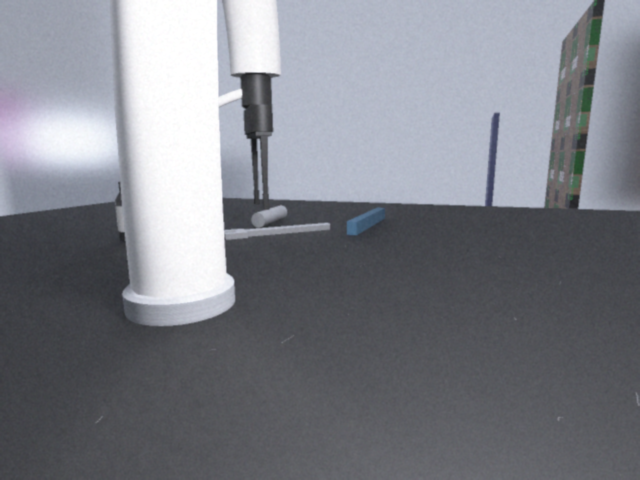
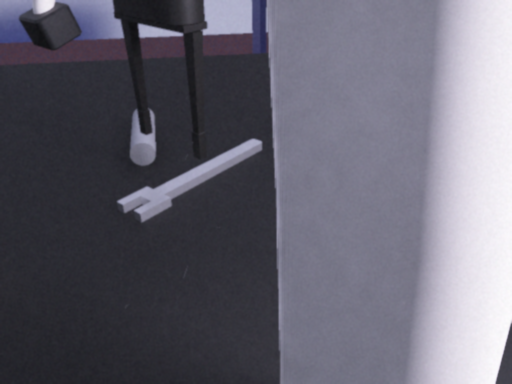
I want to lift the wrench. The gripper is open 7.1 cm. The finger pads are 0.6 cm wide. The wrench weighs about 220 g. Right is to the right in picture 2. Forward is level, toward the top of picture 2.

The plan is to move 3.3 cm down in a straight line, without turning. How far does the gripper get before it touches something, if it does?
All the way
